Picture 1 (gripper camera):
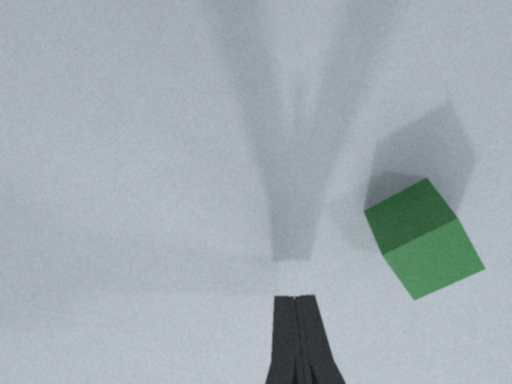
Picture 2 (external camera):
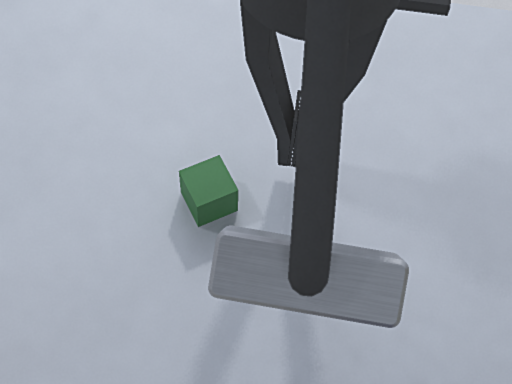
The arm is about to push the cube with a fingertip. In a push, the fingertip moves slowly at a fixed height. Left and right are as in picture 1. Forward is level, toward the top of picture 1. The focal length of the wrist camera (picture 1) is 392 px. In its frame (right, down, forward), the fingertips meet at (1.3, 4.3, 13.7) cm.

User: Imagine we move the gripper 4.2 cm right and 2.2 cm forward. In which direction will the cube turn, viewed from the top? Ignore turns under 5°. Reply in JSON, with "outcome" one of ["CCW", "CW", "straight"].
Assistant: {"outcome": "CCW"}

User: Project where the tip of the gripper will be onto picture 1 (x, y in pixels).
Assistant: (429, 267)

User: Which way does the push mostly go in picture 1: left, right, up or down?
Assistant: right

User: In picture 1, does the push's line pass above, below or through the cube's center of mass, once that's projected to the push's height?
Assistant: Below it
